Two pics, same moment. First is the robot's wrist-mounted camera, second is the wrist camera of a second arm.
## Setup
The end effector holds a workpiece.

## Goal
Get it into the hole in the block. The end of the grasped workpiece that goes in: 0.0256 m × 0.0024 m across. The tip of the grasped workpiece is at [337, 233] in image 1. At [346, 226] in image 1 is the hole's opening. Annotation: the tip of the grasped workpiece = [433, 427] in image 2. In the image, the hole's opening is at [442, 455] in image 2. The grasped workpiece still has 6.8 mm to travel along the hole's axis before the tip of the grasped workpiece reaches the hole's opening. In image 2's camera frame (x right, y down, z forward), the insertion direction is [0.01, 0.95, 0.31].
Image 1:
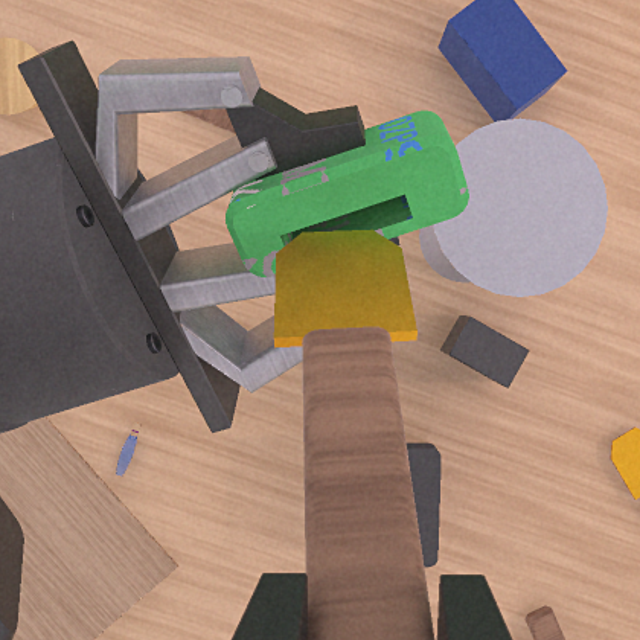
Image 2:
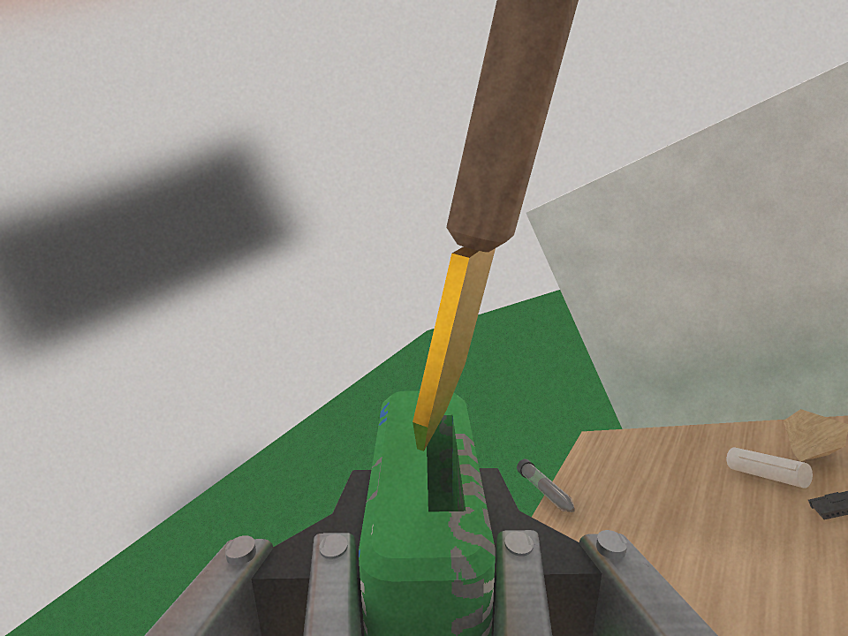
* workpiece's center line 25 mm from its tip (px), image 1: [343, 308]
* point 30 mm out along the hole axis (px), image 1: [348, 285]
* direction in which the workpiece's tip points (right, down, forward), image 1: [-0.09, -0.64, 0.77]
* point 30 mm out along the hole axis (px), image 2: [442, 300]
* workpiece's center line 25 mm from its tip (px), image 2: [465, 296]
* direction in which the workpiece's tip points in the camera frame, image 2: [-0.20, 0.92, 0.33]
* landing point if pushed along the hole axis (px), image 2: [433, 460]
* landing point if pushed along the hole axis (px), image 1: [337, 221]
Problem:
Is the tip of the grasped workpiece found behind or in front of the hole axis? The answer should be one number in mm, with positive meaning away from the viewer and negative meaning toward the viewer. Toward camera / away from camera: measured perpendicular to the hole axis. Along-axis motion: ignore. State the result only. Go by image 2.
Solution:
-2
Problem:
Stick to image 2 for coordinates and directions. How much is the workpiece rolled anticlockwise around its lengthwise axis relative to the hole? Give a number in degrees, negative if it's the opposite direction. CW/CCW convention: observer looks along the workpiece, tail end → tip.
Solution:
-18.0
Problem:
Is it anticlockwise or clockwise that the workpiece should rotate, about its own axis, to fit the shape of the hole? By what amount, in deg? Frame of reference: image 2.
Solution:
18.0° anticlockwise
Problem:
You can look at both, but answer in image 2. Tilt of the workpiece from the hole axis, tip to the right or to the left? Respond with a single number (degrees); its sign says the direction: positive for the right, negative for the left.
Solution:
-12.5
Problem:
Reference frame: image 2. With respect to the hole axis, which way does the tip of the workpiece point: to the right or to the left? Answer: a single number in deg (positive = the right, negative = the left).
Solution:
-12.5
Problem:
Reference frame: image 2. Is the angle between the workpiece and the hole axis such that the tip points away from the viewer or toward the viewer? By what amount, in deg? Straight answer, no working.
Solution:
1.4° away
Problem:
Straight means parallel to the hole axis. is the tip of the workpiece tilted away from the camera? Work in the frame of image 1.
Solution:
no
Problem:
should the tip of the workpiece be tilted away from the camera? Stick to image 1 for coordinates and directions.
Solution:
yes
